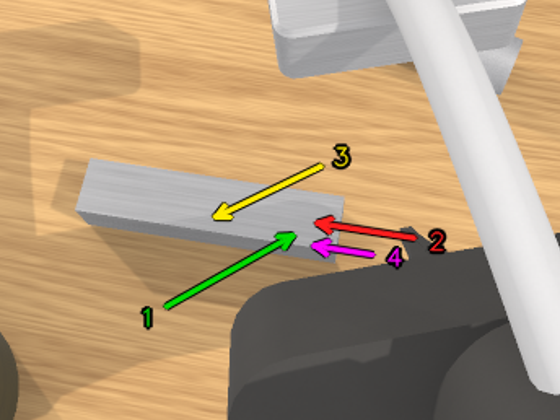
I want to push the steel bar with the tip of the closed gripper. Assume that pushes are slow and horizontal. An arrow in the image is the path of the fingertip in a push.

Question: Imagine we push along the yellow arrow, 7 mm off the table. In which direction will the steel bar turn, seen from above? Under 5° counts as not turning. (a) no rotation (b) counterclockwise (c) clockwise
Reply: c
